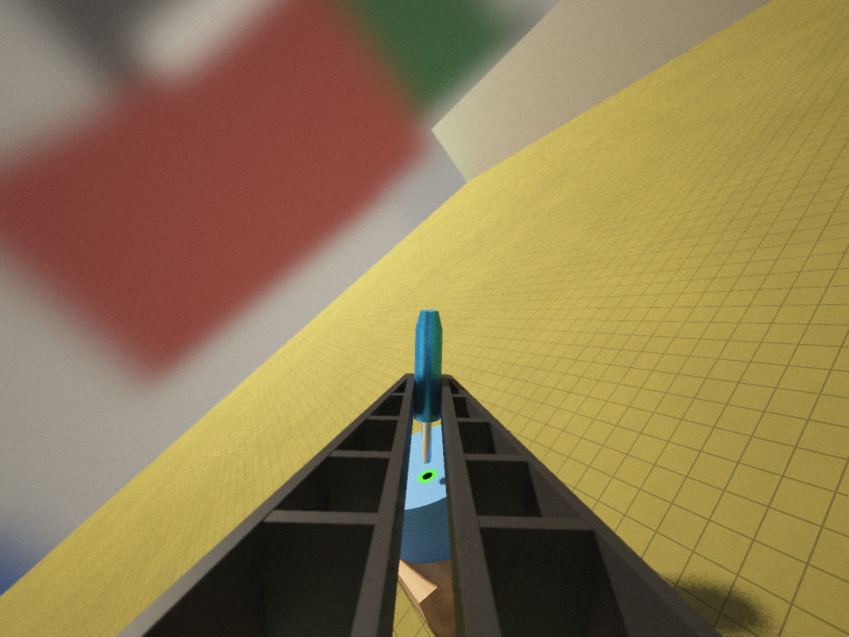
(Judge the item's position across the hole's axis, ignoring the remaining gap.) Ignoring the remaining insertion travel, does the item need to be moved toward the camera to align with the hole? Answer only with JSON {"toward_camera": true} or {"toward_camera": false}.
{"toward_camera": false}

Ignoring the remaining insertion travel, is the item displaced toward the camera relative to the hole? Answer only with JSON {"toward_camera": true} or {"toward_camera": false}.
{"toward_camera": true}

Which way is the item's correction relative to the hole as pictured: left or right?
Left

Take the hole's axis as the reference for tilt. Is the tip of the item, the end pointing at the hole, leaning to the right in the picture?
No

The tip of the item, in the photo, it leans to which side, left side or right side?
left

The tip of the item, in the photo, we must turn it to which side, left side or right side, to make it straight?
right
